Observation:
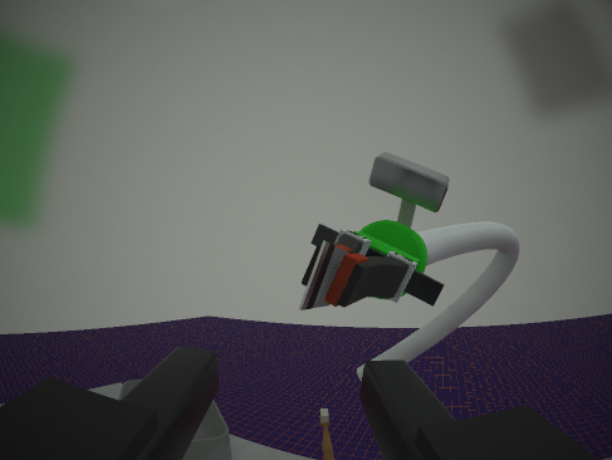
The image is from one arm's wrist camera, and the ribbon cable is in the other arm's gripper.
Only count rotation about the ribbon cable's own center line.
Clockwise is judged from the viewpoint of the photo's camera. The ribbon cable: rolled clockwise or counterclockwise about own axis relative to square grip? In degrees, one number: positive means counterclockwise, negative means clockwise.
7
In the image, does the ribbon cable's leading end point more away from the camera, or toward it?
toward
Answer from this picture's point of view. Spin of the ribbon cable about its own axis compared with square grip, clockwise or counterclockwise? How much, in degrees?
7° counterclockwise
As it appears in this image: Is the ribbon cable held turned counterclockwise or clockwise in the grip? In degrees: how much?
7° counterclockwise
